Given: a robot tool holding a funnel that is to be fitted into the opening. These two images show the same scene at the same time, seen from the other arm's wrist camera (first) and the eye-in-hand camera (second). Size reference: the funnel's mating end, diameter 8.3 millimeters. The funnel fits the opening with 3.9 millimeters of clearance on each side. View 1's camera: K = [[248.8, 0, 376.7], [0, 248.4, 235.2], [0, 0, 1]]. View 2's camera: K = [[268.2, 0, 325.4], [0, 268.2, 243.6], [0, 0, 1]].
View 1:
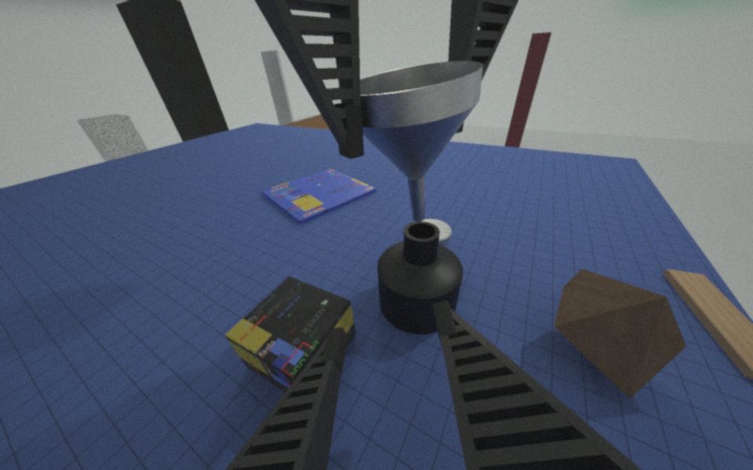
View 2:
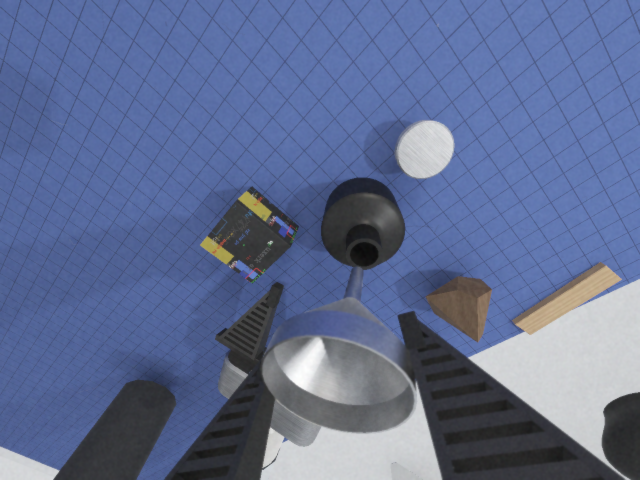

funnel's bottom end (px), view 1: [419, 217]
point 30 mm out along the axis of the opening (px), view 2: [367, 287]
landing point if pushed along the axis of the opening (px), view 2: [356, 259]
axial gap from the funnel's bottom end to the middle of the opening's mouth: 11.9 mm
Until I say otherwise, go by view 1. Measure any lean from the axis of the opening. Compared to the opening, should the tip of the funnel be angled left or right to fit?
Left.
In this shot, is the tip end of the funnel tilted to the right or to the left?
It's tilted to the right.
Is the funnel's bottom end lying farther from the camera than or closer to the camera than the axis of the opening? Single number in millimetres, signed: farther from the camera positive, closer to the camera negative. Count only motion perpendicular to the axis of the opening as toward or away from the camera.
-5.0
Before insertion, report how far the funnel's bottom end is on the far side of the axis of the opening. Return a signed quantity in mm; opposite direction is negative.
-5.0
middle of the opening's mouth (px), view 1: [421, 230]
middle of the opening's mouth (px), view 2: [364, 254]
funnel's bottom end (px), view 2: [357, 271]
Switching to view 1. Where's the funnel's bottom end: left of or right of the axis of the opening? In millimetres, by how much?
1.9 mm left
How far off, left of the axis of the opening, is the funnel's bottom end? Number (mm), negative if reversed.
1.9
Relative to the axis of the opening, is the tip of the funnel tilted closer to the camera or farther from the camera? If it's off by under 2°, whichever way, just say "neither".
farther
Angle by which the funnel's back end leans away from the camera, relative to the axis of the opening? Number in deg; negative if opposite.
-5
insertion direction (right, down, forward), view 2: [0.08, -0.48, 0.87]
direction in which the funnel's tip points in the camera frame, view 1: [0.17, 0.76, 0.63]
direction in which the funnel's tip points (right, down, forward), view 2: [0.21, -0.50, 0.84]
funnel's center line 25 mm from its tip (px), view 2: [351, 303]
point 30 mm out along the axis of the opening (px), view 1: [424, 183]
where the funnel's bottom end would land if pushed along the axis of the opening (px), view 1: [417, 235]
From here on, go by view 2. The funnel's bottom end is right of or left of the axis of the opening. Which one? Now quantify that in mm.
4.3 mm left
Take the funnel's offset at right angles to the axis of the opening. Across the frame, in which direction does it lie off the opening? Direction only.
left
